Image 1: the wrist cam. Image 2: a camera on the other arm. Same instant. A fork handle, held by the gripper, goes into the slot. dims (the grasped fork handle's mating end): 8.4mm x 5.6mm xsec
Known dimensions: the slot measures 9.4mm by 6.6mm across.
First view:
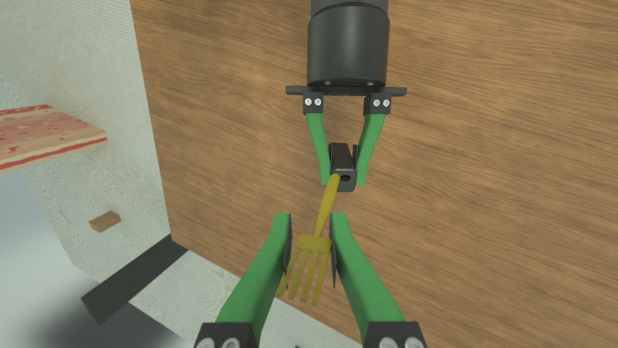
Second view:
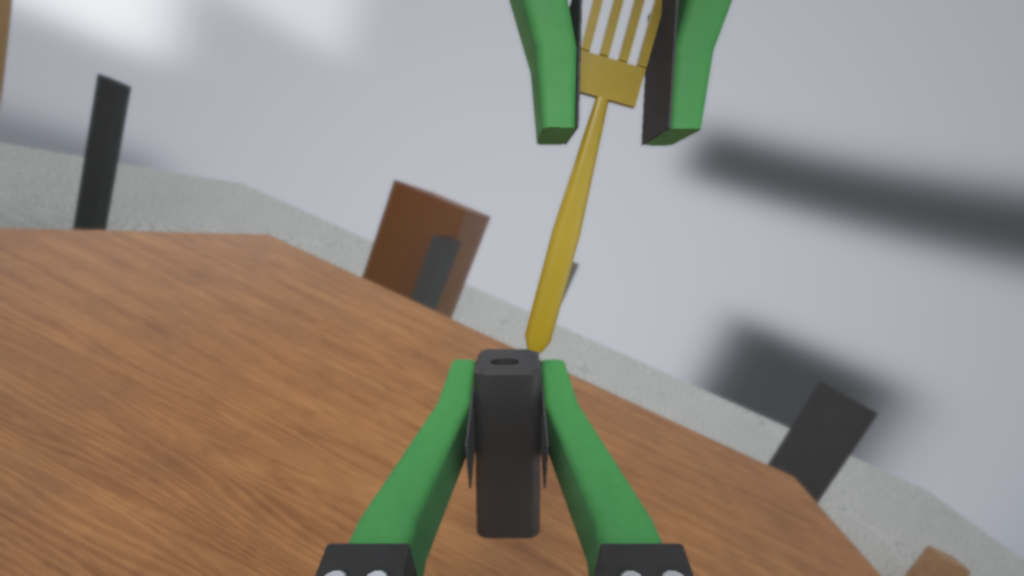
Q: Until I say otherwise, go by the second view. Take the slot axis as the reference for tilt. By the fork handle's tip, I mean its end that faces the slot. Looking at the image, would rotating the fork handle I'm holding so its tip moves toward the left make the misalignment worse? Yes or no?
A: Yes
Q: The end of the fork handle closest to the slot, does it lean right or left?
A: It leans left.
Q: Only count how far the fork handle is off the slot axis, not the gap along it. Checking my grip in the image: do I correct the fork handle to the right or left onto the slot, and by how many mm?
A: Left, 10 mm
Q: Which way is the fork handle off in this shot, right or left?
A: It's off to the right.
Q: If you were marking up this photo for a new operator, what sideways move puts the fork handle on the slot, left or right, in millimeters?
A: Left, 10 mm
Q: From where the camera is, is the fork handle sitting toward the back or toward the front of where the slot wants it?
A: front
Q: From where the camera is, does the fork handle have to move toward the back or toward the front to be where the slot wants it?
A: back
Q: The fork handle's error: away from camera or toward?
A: Toward the camera.
